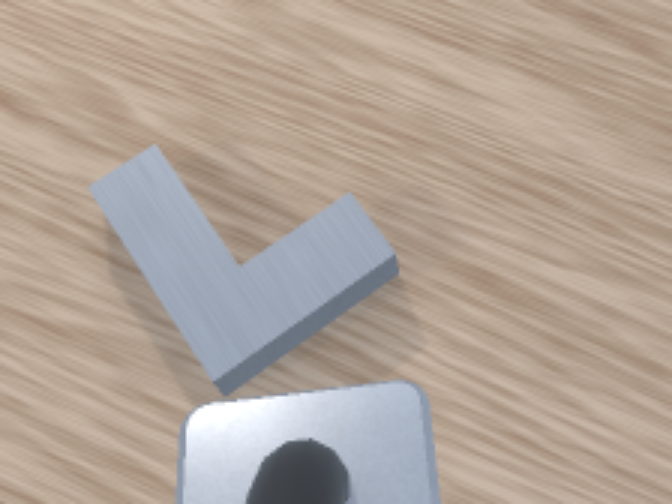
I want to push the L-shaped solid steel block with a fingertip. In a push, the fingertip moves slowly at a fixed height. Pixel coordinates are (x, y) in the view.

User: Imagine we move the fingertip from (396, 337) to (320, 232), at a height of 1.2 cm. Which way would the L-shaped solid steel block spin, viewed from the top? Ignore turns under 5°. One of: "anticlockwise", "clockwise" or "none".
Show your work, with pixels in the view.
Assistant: In the view, it goes mostly up.
The center of mass is at (235, 268).
The push's line passes right of the center of mass.
Pushing up, right of the center of mass, turns it counterclockwise.
Answer: anticlockwise
